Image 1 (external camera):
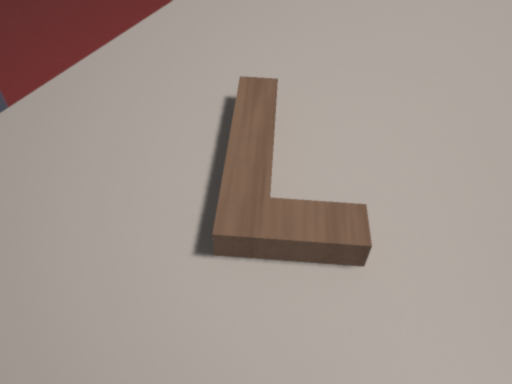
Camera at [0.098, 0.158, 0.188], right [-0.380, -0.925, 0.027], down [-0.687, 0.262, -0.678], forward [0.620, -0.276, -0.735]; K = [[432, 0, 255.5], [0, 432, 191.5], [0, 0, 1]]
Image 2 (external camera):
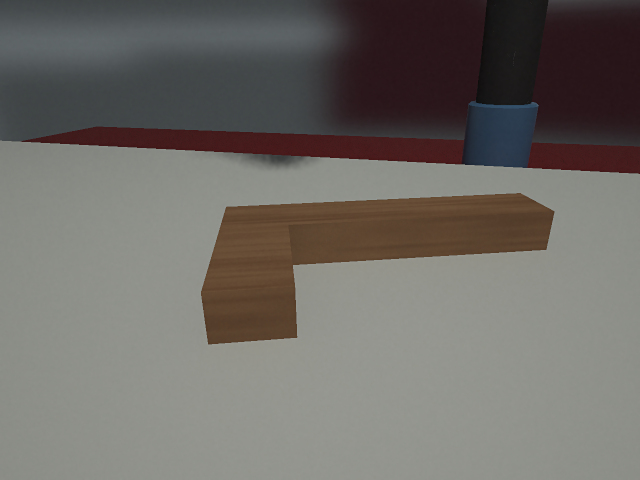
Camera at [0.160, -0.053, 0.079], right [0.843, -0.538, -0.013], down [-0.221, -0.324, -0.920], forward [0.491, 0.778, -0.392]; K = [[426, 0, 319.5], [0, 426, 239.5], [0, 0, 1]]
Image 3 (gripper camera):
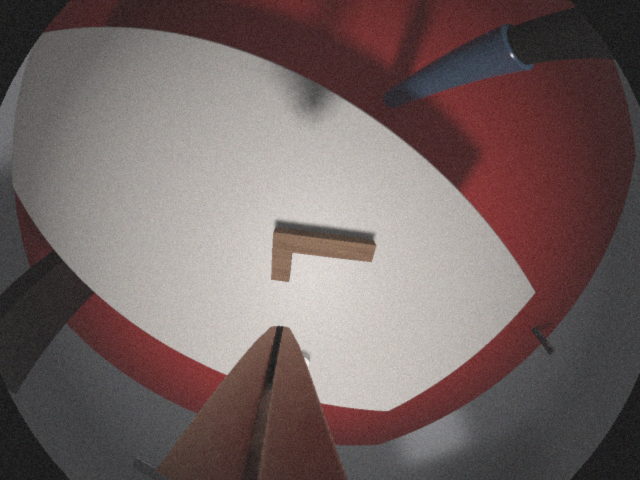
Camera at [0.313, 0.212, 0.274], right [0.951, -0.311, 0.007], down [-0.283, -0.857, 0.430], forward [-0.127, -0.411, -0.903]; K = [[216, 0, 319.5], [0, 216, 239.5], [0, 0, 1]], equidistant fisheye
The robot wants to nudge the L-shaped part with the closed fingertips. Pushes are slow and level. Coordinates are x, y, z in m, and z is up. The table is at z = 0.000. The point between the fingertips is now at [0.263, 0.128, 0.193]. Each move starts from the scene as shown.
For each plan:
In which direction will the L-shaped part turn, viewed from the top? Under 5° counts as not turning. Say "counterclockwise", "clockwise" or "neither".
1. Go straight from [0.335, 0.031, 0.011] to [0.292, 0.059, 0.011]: neither
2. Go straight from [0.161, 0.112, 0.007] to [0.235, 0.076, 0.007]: counterclockwise
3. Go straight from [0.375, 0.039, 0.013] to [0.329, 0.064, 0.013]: neither
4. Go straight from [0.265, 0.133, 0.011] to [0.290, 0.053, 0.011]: clockwise
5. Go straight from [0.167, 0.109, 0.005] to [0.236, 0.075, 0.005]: counterclockwise
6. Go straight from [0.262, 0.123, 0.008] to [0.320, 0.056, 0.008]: clockwise
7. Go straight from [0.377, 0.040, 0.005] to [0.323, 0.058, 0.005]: neither
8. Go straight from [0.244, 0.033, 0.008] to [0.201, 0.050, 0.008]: clockwise
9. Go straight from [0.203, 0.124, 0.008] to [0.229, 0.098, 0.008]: neither
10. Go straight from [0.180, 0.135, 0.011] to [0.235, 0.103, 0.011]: neither
